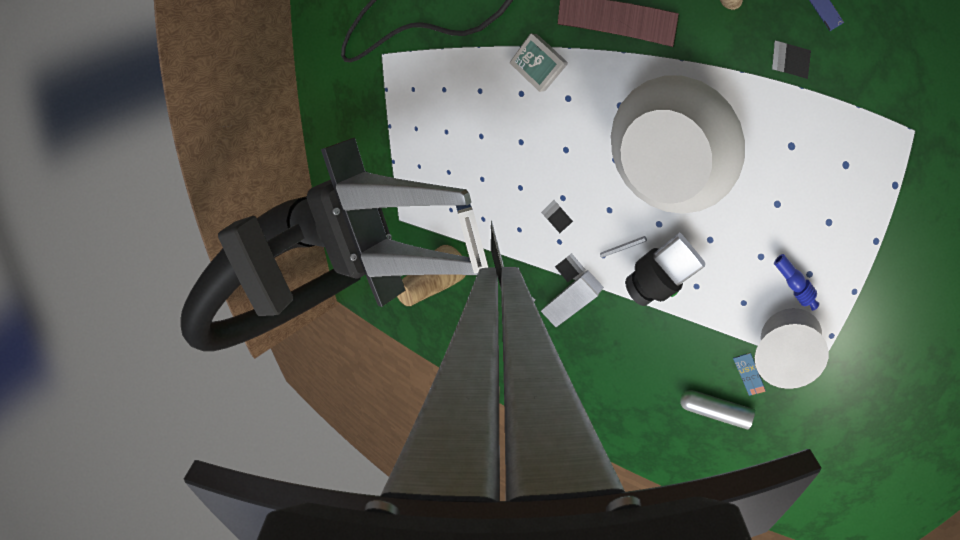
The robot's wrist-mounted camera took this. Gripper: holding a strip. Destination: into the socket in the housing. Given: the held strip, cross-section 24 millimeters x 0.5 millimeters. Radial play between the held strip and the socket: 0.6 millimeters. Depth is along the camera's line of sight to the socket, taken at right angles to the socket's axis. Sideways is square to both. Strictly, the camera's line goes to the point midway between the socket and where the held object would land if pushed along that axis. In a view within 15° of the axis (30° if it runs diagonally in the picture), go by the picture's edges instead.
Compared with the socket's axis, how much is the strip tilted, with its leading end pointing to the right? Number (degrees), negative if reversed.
9
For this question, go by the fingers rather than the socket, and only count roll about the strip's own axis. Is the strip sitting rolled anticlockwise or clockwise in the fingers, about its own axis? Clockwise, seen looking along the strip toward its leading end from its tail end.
anticlockwise
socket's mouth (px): (473, 242)
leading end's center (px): (497, 245)
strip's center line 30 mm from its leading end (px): (498, 277)
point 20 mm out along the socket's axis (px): (478, 259)
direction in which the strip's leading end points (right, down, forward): [0.03, -0.45, 0.89]
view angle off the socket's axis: 21 deg
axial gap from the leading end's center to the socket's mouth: 11.0 mm
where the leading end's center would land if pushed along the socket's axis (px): (494, 237)
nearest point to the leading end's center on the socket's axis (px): (476, 251)
